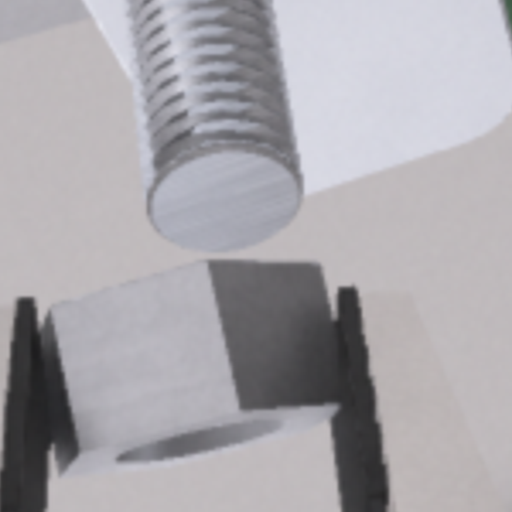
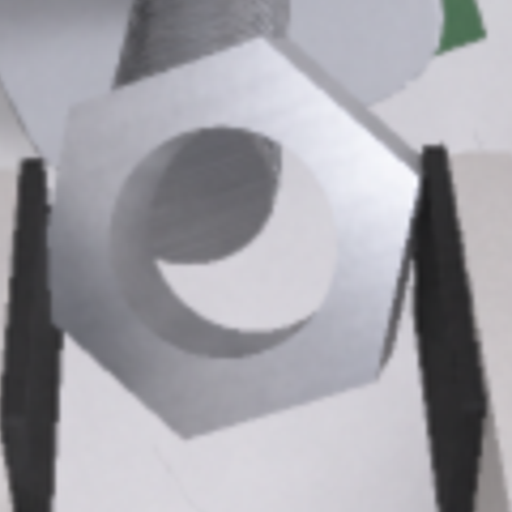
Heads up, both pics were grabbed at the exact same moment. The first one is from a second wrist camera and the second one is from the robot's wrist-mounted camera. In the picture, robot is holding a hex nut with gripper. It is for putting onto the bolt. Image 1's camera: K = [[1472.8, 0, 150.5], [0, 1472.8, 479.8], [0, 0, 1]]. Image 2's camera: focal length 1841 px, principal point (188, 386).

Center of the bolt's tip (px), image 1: (225, 204)
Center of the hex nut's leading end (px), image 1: (171, 303)
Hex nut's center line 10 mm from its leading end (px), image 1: (193, 405)
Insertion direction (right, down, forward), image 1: [-0.08, -0.86, 0.51]
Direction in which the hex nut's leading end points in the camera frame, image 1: [-0.21, -0.97, 0.11]
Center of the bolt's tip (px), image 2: (184, 189)
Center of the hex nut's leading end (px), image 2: (253, 226)
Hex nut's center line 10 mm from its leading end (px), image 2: (230, 238)
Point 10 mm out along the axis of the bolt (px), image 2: (176, 250)
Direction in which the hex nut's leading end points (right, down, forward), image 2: [0.20, -0.18, 0.96]
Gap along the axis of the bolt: 9.9 mm
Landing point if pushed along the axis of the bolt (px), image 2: (258, 166)
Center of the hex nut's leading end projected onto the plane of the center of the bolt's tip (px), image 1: (162, 224)

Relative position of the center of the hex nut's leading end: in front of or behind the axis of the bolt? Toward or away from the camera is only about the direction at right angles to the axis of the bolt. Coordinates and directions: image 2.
In front

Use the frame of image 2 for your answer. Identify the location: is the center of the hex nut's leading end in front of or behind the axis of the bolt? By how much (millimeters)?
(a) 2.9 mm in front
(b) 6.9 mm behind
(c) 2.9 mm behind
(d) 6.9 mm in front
a

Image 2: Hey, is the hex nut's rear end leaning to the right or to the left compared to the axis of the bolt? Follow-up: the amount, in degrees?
Left, 10°

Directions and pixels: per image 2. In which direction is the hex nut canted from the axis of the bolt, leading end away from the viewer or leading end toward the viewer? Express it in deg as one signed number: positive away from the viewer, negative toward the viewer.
23

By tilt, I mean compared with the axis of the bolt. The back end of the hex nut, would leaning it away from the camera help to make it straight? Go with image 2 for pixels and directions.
Yes

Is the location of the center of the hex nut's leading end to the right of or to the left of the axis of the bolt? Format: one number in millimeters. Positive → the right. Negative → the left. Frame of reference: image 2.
5.9

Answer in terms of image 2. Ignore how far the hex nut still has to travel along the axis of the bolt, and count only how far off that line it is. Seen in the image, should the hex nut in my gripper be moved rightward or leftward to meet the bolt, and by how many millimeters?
Leftward, 5.9 mm
